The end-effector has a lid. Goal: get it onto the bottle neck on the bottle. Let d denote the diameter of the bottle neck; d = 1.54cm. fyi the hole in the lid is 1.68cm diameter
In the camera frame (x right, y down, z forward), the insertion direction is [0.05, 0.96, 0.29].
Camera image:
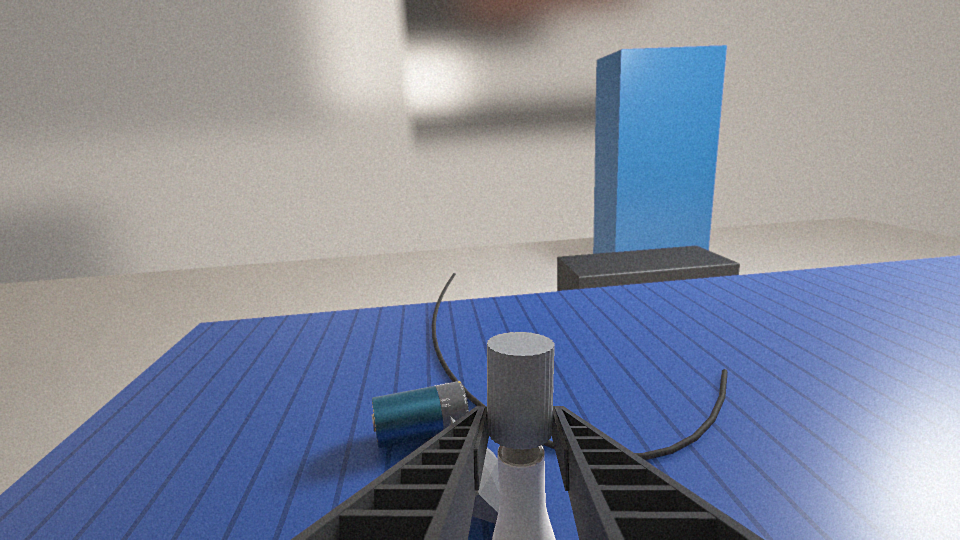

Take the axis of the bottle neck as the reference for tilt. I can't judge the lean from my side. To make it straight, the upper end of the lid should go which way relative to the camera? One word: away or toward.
toward

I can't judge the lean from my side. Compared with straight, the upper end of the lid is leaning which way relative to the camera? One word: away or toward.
away

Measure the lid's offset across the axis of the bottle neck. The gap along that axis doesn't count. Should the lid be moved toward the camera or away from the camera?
toward the camera

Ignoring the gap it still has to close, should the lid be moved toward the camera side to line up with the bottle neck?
Yes

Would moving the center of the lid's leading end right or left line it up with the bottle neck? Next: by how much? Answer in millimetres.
0 mm

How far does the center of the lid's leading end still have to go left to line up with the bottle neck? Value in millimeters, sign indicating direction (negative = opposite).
0

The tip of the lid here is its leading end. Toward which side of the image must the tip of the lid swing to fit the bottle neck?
Right

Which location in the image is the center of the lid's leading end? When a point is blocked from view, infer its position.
(519, 431)

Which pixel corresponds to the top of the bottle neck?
(520, 451)

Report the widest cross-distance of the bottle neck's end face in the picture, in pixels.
47

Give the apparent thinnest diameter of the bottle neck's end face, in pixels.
30

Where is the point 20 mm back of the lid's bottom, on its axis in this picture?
(520, 374)

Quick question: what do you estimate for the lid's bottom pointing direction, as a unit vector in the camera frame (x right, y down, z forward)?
[0.01, 0.98, 0.22]

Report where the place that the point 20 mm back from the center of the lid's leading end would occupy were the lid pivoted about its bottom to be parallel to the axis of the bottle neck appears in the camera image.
(517, 376)

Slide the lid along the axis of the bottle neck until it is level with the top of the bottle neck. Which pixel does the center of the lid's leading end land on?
(520, 446)
